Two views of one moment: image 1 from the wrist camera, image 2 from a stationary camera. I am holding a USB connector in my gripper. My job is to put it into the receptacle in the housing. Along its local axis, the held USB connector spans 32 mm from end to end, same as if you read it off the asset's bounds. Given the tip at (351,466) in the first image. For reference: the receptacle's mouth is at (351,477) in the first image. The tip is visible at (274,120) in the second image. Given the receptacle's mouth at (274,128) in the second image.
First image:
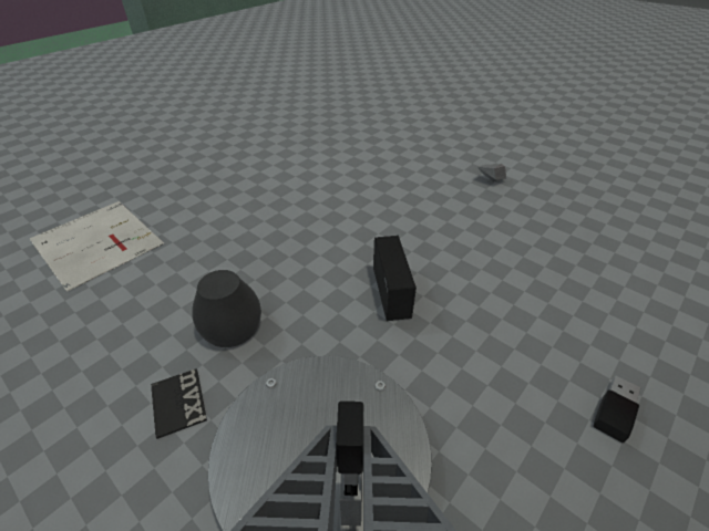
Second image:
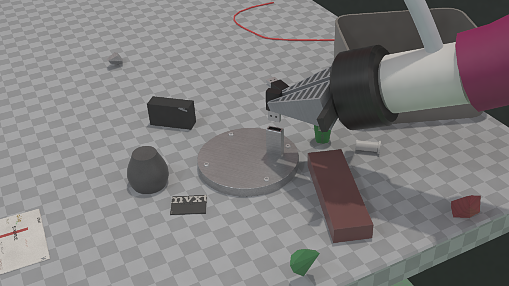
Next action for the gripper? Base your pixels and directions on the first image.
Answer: It's lined up and straight, so push it straight in.
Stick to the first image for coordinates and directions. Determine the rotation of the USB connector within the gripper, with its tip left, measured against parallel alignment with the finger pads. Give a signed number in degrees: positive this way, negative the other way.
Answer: 0
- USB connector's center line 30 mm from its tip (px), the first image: (350,425)
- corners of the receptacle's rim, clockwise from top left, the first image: (345,460), (358,460), (357,496), (344,495)
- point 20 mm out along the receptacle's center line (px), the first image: (350,454)
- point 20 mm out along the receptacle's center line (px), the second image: (274,111)
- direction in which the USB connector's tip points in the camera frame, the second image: [0.04, 0.82, 0.58]
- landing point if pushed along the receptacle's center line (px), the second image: (274,128)
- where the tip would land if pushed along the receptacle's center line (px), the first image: (351,477)
